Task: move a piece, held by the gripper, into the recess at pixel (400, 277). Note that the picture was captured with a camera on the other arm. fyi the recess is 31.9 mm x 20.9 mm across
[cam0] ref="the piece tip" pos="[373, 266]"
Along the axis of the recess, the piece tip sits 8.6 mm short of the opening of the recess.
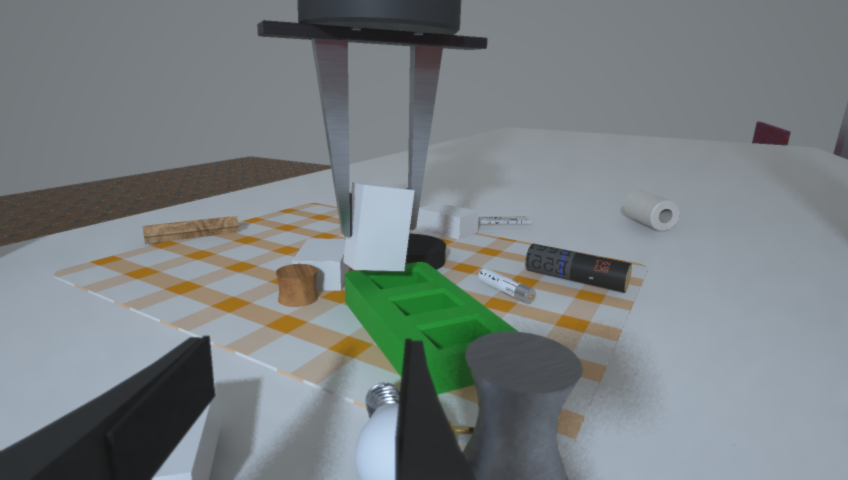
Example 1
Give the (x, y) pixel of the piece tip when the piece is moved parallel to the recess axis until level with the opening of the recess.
[373, 280]

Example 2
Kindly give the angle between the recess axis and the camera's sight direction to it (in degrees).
67.9°

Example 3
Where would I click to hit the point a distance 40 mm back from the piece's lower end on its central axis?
[381, 200]

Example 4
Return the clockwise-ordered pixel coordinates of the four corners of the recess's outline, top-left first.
[370, 275], [417, 268], [431, 279], [382, 287]

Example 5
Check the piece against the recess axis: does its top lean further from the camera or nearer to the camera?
Further

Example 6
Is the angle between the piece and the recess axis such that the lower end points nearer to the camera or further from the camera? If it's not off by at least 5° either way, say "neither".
Nearer

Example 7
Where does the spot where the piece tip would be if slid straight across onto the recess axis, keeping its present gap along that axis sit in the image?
[400, 264]

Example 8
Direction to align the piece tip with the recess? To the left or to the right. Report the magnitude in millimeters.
Right, 16.4 mm

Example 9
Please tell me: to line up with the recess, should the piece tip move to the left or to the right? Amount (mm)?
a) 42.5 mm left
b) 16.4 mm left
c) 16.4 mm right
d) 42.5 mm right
c

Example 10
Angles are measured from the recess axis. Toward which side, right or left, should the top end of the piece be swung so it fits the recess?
left

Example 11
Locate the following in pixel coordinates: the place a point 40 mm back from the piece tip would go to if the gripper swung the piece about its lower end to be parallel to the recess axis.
[373, 201]

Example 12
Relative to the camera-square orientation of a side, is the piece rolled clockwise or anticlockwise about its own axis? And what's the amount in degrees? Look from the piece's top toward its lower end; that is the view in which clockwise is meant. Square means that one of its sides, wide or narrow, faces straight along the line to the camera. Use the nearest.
Anticlockwise, 22.0°

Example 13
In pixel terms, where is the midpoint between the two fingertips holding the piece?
[379, 232]

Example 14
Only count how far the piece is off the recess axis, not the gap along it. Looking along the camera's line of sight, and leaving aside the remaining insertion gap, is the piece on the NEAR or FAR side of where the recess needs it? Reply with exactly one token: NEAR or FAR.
NEAR

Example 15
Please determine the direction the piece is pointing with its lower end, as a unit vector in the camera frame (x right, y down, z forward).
[-0.13, 0.98, 0.12]
